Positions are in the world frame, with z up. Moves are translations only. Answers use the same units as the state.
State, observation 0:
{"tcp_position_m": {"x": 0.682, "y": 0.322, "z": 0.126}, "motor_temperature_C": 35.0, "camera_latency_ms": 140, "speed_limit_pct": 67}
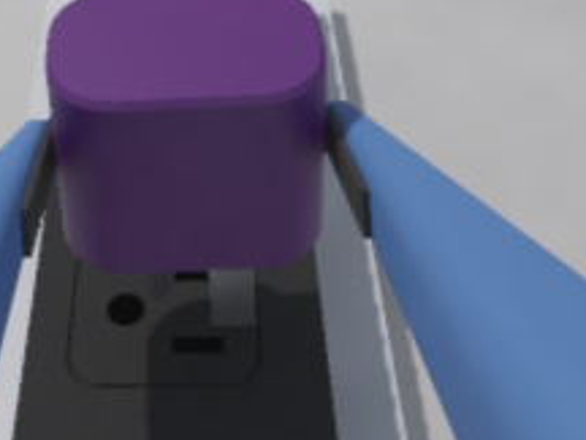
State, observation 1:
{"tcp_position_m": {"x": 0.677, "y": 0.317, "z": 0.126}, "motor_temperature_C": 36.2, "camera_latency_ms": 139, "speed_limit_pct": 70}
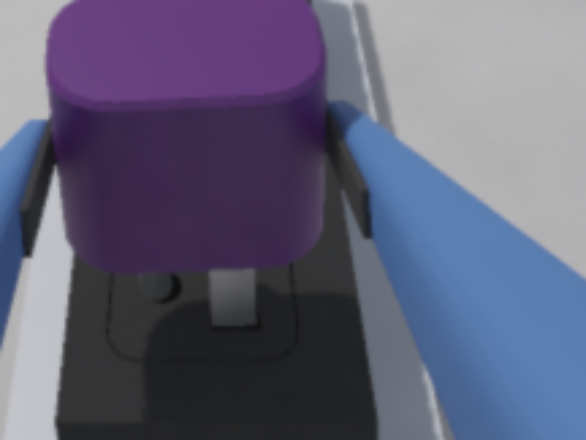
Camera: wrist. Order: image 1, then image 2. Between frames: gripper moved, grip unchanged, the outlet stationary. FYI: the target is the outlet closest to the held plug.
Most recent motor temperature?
36.2 C
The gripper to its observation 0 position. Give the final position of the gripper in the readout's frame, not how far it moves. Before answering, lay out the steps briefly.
Now at {"x": 0.677, "y": 0.317, "z": 0.126}
Move by {"x": 0.005, "y": 0.005, "z": 0.000}
x: 0.677 + 0.005 = 0.682
y: 0.317 + 0.005 = 0.322
z: 0.126 + 0.000 = 0.126
Final answer: {"x": 0.682, "y": 0.322, "z": 0.126}
